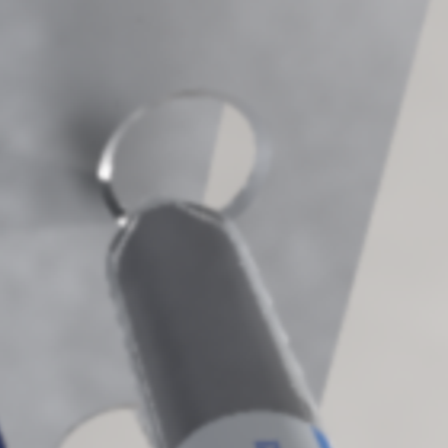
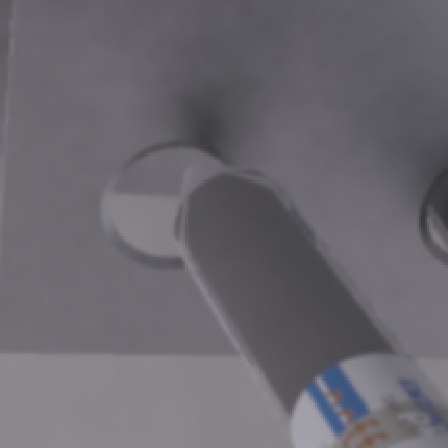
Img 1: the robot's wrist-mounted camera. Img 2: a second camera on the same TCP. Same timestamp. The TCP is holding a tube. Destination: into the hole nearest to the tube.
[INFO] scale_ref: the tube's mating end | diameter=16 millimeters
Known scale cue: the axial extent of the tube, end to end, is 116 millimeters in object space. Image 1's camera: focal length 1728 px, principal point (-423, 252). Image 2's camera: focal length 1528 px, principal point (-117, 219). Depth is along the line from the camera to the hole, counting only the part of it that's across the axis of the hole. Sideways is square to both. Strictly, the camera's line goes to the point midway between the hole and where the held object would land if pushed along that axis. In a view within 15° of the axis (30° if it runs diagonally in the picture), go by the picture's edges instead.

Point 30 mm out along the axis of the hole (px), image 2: (214, 320)
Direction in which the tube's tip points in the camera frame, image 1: [0.13, -0.48, 0.87]
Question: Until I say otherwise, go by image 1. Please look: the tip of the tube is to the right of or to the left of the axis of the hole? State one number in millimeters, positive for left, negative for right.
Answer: 6
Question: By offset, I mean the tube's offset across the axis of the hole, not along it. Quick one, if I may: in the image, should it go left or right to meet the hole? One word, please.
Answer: right
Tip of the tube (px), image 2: (198, 173)
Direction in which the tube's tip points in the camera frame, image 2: [-0.13, -0.48, 0.87]
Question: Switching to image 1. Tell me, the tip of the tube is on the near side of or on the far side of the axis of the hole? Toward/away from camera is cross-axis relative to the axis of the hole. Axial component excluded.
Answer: Far side
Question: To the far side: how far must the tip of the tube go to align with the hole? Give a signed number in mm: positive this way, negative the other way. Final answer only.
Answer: -3
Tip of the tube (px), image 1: (155, 207)
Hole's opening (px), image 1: (185, 166)
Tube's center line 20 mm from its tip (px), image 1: (183, 287)
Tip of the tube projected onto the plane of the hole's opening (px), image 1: (154, 205)
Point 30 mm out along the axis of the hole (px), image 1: (270, 289)
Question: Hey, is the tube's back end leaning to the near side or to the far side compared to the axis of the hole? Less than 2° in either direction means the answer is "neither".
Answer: Near side
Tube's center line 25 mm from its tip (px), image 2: (259, 263)
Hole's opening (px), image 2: (174, 206)
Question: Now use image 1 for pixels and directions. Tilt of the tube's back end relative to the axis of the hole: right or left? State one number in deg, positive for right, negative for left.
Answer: -6
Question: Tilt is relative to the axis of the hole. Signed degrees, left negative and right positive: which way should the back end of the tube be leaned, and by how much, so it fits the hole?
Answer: +6°
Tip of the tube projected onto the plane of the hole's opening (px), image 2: (198, 172)
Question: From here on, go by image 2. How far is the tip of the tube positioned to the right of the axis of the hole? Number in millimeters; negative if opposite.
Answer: 5
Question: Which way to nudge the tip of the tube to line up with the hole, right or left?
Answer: Left
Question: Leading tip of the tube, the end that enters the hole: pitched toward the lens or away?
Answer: Toward the lens
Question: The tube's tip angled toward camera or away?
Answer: toward
